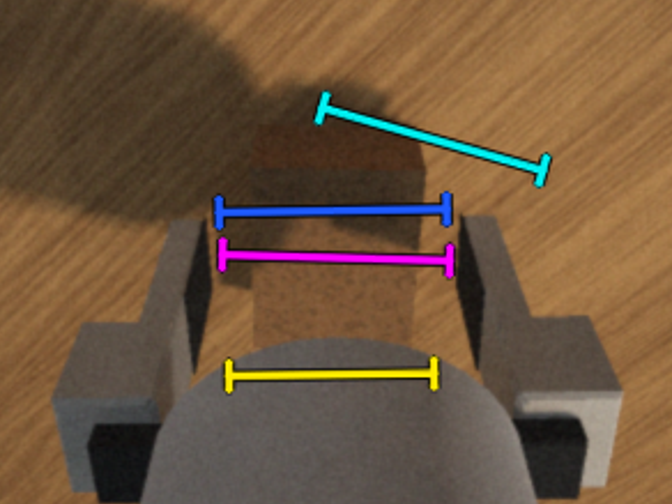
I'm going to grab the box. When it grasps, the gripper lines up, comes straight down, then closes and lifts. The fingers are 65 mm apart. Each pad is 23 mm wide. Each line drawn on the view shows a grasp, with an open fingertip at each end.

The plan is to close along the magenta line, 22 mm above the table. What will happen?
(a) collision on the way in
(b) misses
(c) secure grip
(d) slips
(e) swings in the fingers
c
